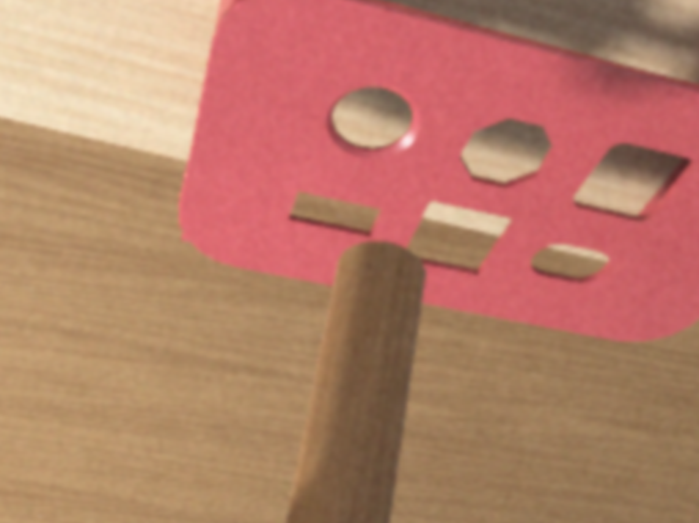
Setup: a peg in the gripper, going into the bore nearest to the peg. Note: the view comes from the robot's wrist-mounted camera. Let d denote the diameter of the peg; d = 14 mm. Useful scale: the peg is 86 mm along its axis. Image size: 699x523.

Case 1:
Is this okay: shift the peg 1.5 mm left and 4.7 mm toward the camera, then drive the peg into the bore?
No. That move goes the wrong way. Swing the peg's rear end 8° right, pivoting on its tip. Move the peg 1.5 mm left and 4.7 mm away from the camera. Then guide it straight in.
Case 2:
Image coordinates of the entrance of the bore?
(373, 123)
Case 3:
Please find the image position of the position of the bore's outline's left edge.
(332, 124)
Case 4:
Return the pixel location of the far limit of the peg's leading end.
(382, 288)
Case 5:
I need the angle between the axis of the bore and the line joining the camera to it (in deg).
42°
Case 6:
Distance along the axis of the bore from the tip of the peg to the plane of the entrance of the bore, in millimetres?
36.7 mm
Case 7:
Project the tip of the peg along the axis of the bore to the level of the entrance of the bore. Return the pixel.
(381, 101)
